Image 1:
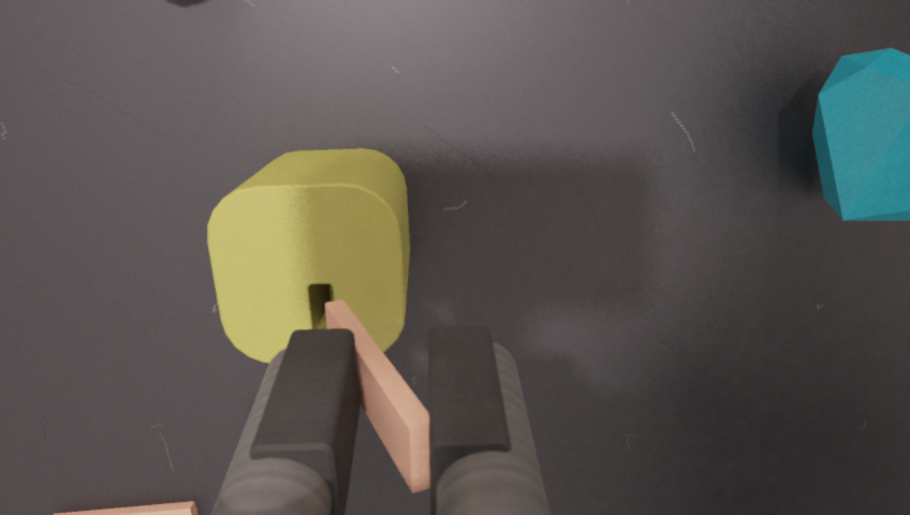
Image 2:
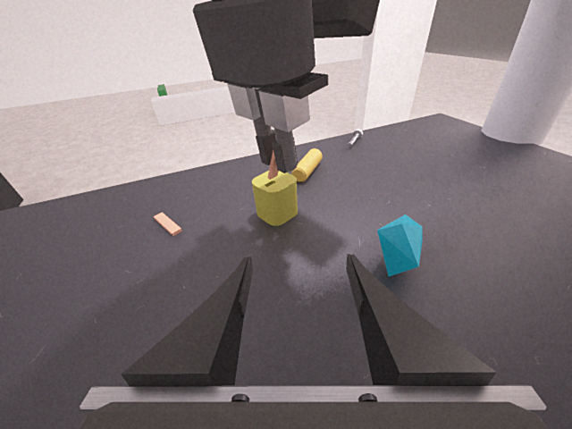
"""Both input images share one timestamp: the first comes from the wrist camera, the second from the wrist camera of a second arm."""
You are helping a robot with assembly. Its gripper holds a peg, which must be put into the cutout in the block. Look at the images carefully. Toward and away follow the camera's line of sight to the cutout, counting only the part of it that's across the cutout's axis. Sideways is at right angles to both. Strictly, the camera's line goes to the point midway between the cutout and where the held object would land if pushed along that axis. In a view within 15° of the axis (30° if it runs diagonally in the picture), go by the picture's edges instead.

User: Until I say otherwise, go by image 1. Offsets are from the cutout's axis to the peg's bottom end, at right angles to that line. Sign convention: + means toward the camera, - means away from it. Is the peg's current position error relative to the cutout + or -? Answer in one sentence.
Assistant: The error is +.
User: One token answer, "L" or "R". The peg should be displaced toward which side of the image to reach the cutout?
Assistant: L
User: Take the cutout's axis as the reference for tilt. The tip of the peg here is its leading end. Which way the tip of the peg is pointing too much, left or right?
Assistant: It points too much to the left.
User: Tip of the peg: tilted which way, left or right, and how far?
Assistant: 21.2° to the left
